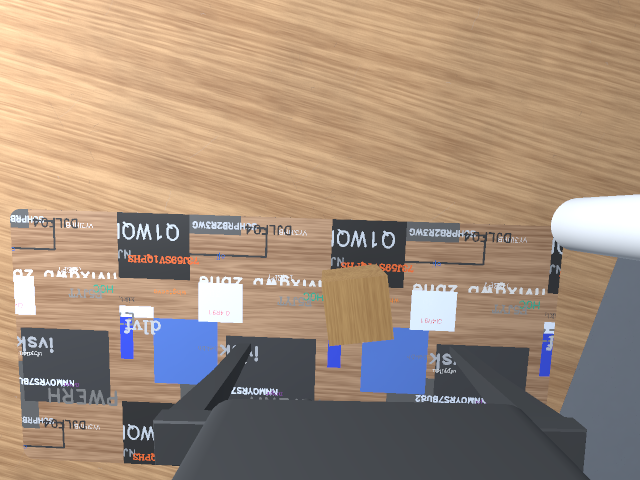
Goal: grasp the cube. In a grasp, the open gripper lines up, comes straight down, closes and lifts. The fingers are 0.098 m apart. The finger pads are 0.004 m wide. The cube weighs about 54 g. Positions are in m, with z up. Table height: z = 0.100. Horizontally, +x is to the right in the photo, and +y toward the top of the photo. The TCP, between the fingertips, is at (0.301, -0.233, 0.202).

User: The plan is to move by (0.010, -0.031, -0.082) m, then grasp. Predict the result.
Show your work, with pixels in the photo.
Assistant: Open fingertips: (291, 339) and (417, 340)
Their height above the table: 0.020 m
Way in: clear.
Between the pads: nothing. They close 0.004 m to the side of it.
Answer: The fingers miss it, and close on air.
